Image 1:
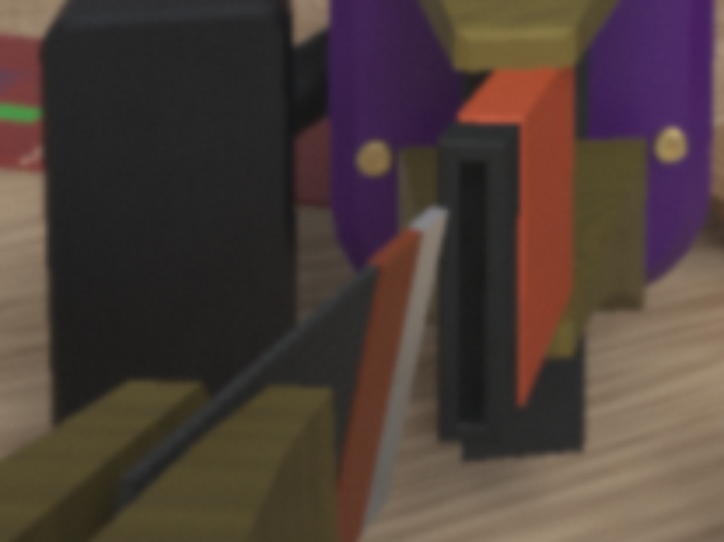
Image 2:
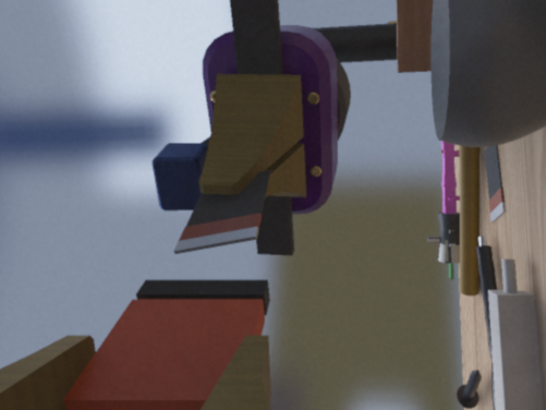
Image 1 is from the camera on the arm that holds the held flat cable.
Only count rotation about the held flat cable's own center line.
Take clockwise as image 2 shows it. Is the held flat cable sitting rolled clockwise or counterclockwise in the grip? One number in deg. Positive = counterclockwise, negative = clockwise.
10.9
